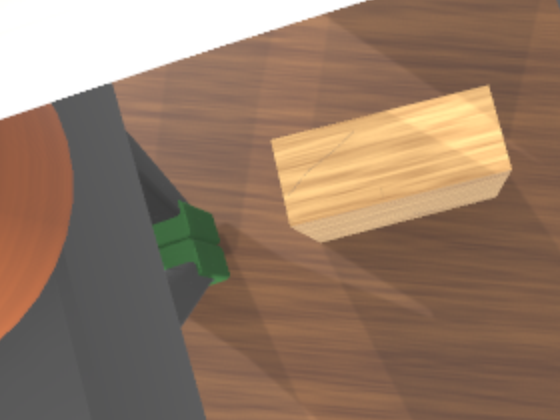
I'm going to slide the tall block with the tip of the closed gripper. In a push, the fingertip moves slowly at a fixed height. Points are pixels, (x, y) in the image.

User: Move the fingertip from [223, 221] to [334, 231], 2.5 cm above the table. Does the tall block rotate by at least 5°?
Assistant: Yes
